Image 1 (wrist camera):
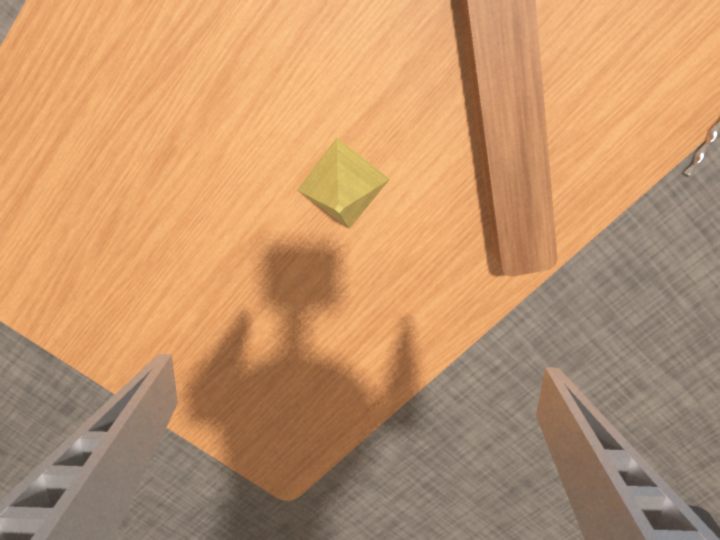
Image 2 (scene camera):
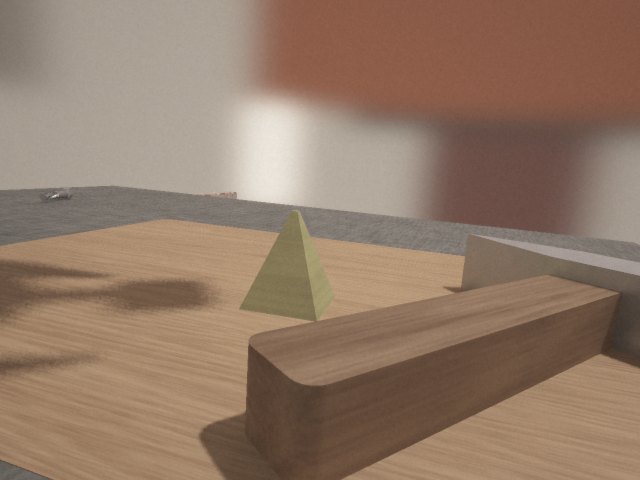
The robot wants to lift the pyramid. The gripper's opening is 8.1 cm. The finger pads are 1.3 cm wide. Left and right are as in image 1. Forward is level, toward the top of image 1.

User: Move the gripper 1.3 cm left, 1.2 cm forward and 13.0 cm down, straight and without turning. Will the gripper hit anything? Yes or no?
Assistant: No
